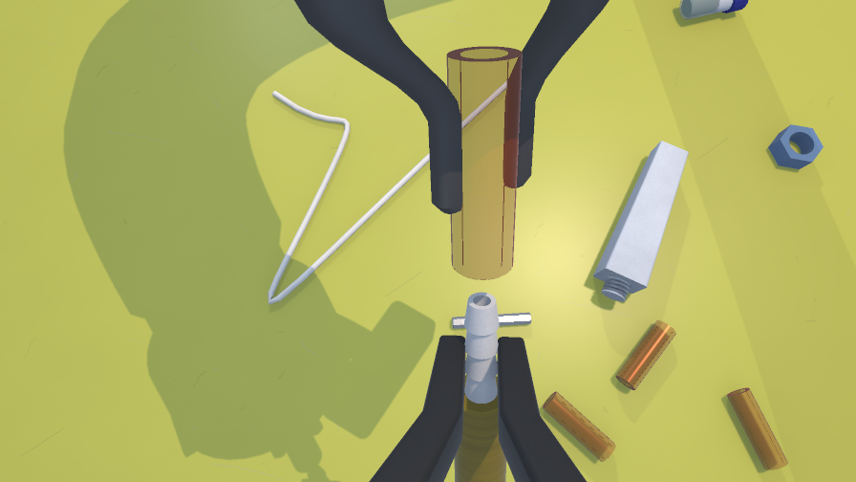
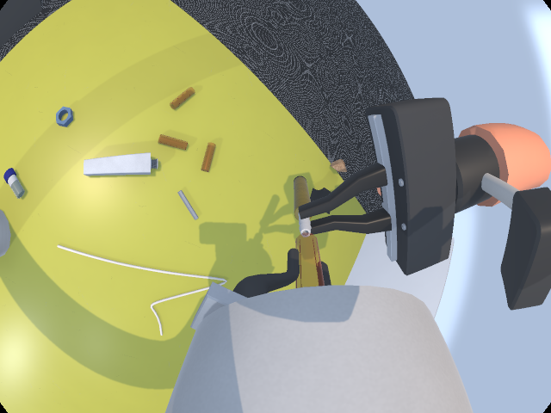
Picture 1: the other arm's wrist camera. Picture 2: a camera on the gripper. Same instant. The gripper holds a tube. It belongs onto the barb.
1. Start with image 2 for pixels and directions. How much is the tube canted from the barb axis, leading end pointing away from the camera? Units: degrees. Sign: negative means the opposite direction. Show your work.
If it were straight, the tube would be seen about 34° from end-on
It's seen about 34° from end-on
Its rear end leans 34 - 34 = 0°
Answer: 0
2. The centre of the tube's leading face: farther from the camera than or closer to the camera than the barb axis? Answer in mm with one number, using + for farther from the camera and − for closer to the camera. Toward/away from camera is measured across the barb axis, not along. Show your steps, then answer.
Image 2: leading end at (306, 241), barb at (305, 233)
Image 1: leading end at (482, 263), barb at (481, 300)
Let g be the gap along the axis, d the offset away from image 2's camera, and s the offset to the right in image 2
s ≈ 0.0 mm
In image 2 it looks 5.4 mm out along the axis: 0.52 g + 0.85 d = 5.4
In image 1 it looks 8.2 mm out along the axis: 0.8 g + 0.1 d - 0.59 s = 8.2
Solving: g = 10.2 mm, d = 0.1 mm
Answer: 0.1
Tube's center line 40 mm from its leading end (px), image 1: (484, 80)
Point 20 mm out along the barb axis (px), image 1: (482, 224)
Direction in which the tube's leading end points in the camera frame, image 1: [0.04, 0.87, 0.49]
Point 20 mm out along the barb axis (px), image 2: (307, 250)
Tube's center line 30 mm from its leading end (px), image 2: (309, 274)
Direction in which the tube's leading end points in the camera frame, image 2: [0.07, -0.41, 0.91]
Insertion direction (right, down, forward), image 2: [0.07, -0.41, 0.91]
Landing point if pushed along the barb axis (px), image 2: (305, 233)
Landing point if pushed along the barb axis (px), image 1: (481, 300)
